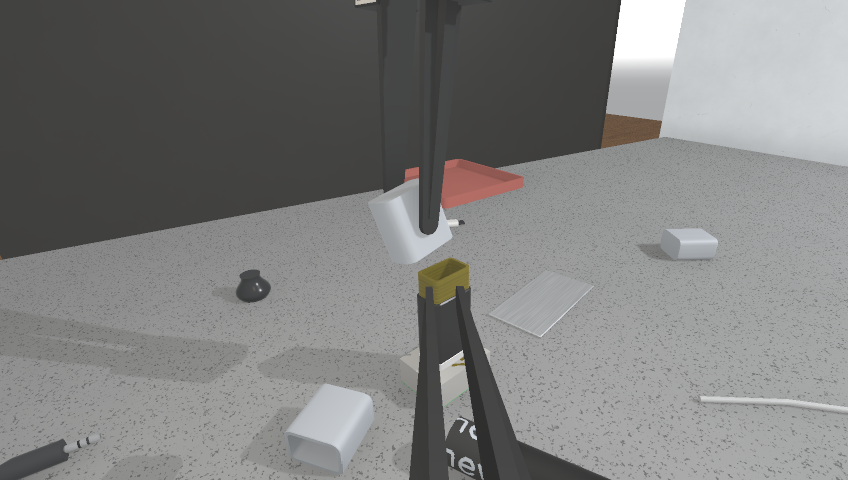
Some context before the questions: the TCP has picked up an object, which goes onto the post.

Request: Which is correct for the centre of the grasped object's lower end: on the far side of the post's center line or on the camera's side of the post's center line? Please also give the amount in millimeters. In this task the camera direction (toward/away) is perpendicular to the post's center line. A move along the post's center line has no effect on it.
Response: 3.7 mm to the camera's side
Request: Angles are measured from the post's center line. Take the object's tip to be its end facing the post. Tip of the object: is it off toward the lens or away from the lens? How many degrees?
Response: Toward the lens, 5°
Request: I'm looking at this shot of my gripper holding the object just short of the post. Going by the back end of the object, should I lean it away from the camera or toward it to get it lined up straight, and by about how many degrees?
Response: Toward the camera, 5°
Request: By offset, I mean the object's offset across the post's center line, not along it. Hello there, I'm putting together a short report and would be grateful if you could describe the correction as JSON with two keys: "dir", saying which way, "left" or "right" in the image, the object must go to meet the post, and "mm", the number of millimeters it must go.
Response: {"dir": "right", "mm": 10.1}
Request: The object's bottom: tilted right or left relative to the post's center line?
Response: right
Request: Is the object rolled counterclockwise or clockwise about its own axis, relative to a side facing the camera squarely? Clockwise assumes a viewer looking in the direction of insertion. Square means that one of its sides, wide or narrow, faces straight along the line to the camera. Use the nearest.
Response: counterclockwise
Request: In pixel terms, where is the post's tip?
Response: (443, 269)
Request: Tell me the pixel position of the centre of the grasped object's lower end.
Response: (422, 248)
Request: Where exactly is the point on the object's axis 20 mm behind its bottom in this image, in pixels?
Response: (407, 211)
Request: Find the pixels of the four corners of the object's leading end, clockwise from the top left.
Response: (388, 262), (431, 234), (456, 235), (412, 265)
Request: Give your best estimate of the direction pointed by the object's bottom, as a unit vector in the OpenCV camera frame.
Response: [0.34, 0.89, 0.31]
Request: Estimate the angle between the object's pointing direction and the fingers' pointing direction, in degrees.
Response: 23
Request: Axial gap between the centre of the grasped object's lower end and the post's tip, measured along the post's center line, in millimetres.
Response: 13.3 mm
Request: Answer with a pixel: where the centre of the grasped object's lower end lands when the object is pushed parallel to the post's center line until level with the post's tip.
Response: (423, 273)
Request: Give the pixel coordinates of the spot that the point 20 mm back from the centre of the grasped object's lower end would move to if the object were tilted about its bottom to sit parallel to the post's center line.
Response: (421, 209)
